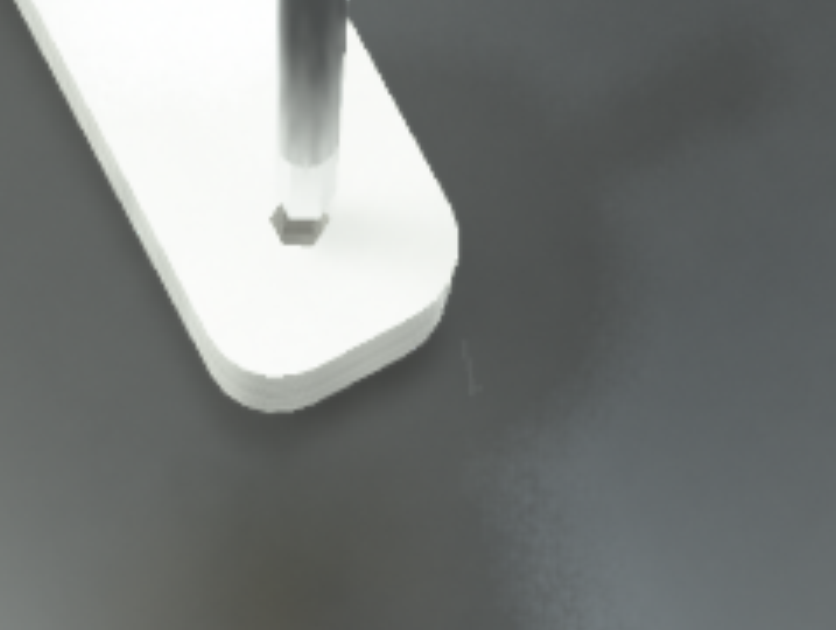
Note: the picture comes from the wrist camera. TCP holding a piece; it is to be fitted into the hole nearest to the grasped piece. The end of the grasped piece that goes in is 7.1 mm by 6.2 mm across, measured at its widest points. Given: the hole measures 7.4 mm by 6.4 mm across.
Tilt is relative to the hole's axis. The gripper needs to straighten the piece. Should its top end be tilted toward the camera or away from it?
toward

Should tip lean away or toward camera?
away

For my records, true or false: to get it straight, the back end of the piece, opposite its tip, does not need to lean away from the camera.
True

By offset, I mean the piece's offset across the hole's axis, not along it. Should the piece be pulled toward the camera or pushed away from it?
pushed
